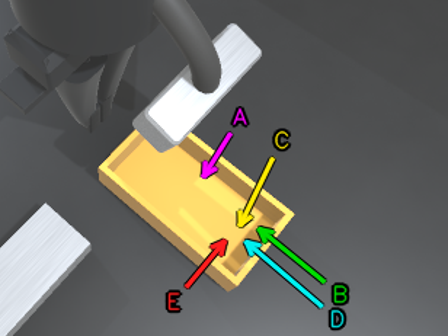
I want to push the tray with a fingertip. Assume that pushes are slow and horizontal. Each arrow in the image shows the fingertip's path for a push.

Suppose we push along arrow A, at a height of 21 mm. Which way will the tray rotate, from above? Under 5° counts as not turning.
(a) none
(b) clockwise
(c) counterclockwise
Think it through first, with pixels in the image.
The push goes from (229, 134) to (204, 175).
In the image, it goes mostly down.
The center of mass is at (191, 197). Projected to the push's height, it's at (193, 192).
The push's line passes through the center of mass.
Pushing down, through the center of mass, slides it with almost no turn.
Answer: a
